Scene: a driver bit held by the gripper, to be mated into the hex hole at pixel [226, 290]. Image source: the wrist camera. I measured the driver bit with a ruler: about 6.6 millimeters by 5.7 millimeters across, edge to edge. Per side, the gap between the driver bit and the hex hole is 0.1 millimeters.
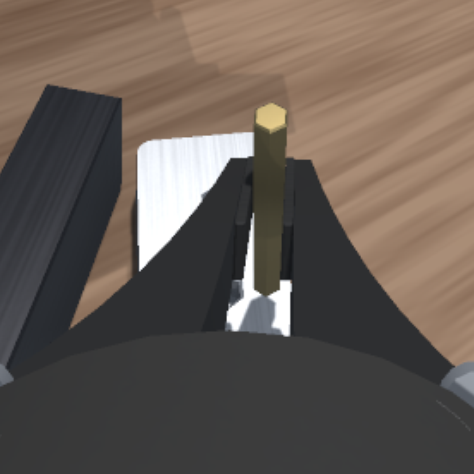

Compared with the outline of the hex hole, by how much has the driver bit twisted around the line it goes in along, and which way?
Clockwise, 12°.
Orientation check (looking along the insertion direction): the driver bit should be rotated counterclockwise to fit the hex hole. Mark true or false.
True
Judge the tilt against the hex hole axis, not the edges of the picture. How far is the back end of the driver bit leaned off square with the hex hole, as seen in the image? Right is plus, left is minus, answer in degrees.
-6°
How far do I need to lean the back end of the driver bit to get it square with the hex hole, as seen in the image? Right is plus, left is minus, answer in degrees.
6°
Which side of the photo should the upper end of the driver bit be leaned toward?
The right.
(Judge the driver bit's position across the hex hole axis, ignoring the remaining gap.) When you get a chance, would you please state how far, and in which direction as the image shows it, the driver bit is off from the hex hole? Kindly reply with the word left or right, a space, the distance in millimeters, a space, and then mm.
right 8.3 mm
